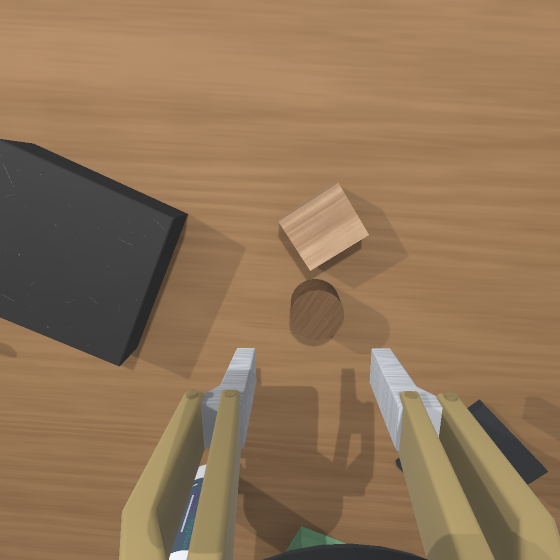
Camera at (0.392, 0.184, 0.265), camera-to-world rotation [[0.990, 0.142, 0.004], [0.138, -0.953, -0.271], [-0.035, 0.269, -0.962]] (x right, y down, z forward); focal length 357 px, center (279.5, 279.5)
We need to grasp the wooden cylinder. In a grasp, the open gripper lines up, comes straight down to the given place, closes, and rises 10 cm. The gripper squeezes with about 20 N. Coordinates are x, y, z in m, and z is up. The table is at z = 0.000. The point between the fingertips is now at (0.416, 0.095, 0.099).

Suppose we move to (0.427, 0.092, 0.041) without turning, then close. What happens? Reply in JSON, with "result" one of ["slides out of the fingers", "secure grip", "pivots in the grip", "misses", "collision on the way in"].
{"result": "misses"}

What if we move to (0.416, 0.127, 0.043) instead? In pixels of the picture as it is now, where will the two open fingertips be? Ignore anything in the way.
(270, 277) and (362, 277)

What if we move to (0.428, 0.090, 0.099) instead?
(278, 376) and (392, 377)

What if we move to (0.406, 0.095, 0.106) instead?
(234, 368) and (353, 369)

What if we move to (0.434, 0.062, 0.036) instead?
(284, 364) and (367, 365)
